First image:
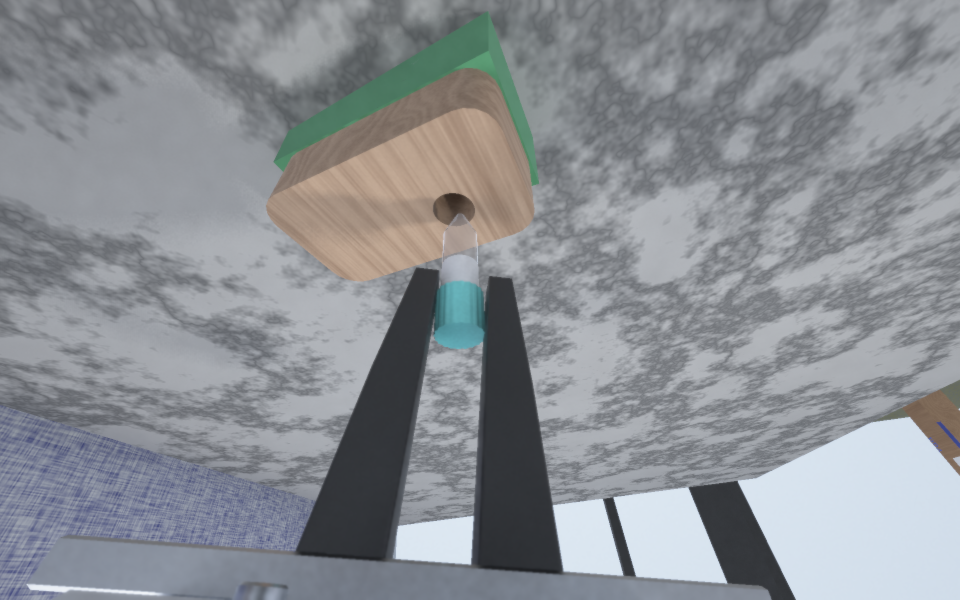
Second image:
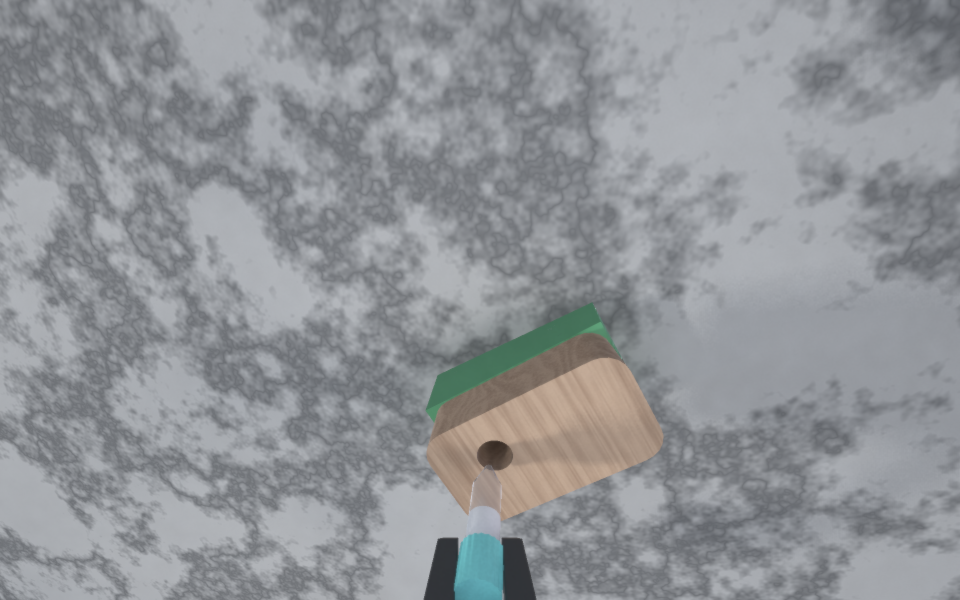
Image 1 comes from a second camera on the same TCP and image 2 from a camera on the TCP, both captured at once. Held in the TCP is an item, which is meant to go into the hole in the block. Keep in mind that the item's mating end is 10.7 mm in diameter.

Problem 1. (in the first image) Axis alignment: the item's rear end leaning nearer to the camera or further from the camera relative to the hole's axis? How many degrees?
nearer, 1°
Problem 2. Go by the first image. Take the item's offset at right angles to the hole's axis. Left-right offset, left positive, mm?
-2.3 mm
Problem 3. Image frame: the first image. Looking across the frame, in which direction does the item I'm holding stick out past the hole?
To the right.
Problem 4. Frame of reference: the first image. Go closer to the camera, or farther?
Farther.
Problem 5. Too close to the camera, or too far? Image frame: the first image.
Too close.
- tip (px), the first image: (460, 216)
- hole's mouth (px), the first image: (454, 210)
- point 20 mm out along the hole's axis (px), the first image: (450, 253)
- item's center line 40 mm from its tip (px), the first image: (459, 315)
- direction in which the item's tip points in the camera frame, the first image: [-0.03, -0.80, 0.60]
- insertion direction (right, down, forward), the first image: [0.01, -0.81, 0.58]
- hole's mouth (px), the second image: (494, 455)
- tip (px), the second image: (488, 467)
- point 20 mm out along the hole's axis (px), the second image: (494, 495)
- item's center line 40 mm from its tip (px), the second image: (479, 571)
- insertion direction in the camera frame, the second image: [0.05, -0.28, 0.96]
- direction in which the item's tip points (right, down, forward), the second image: [0.09, -0.30, 0.95]
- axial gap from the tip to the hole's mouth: 4.7 mm
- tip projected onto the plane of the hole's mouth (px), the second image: (489, 458)
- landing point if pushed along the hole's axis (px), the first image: (460, 207)
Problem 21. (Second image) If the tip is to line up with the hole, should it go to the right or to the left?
right
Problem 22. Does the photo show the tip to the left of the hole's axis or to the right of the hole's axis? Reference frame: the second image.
left
